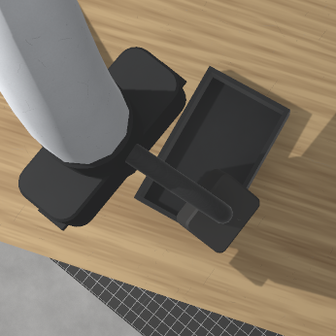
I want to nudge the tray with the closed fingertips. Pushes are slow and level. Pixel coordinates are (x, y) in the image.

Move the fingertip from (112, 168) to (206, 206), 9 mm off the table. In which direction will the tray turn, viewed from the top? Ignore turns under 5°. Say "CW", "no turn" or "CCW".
CCW
